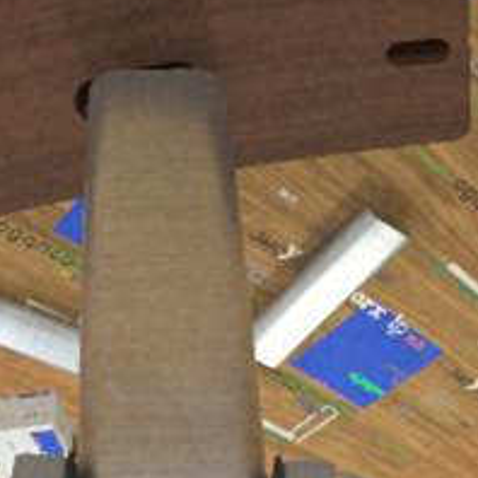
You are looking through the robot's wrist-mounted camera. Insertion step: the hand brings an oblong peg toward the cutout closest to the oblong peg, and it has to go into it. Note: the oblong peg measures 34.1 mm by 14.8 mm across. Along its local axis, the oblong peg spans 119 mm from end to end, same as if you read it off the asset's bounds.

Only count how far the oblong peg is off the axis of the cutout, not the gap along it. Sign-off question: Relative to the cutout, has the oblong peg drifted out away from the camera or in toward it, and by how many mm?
In toward the camera, 3.8 mm
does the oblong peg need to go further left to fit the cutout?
yes
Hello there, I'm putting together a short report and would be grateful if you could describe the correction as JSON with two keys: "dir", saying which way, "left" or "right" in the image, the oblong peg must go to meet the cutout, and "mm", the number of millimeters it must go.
{"dir": "left", "mm": 4.7}
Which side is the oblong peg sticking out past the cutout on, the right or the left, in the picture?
right
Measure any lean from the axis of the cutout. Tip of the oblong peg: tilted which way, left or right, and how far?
3° to the left
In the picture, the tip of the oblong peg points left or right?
left
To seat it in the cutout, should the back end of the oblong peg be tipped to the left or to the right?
left
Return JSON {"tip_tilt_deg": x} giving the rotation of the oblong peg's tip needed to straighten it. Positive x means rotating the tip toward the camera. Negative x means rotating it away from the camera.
{"tip_tilt_deg": -11}
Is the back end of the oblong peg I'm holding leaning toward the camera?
No.
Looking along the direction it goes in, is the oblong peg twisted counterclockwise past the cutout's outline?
No.
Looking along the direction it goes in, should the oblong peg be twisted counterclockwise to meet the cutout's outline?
Yes.
